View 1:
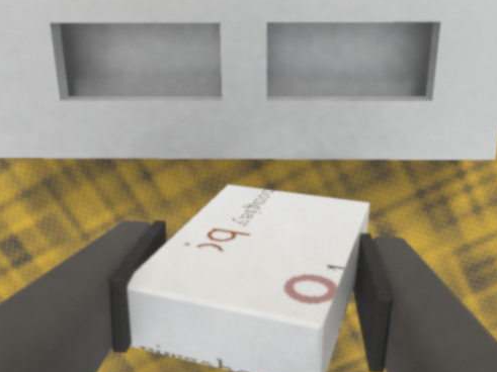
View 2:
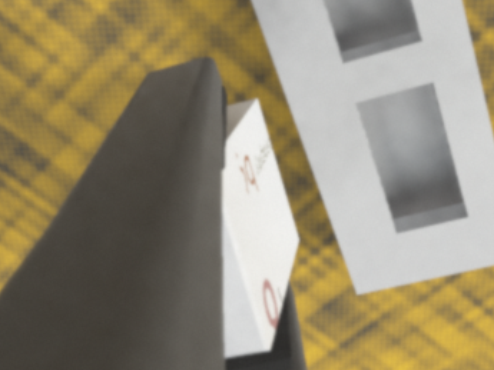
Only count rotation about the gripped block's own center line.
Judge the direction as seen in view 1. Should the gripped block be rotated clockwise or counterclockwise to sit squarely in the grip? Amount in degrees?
clockwise, 2°
